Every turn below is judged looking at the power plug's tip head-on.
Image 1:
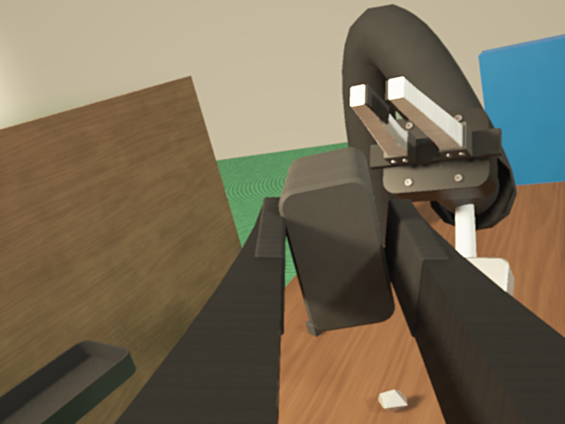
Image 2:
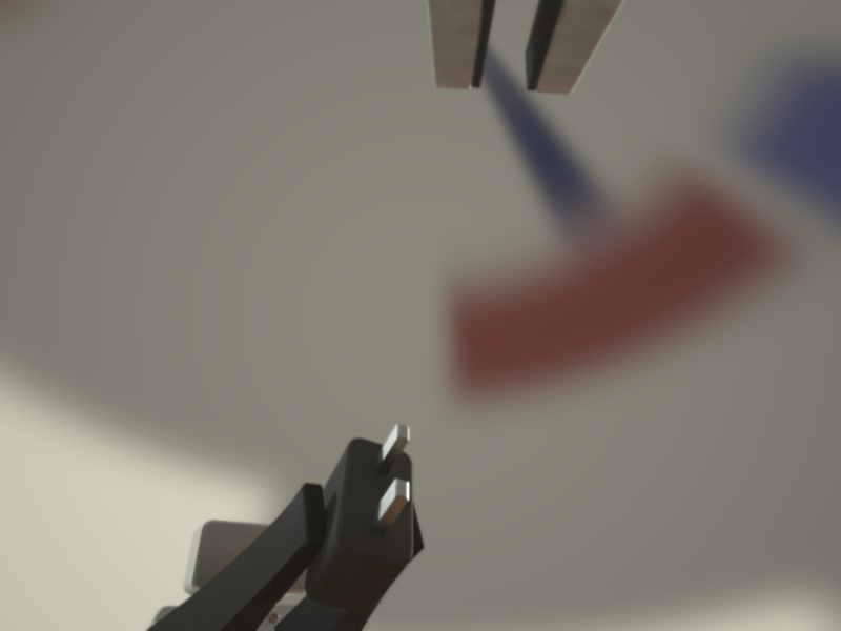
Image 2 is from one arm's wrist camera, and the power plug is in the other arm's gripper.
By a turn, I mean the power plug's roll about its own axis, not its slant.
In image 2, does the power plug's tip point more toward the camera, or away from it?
toward
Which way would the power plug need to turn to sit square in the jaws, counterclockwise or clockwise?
counterclockwise
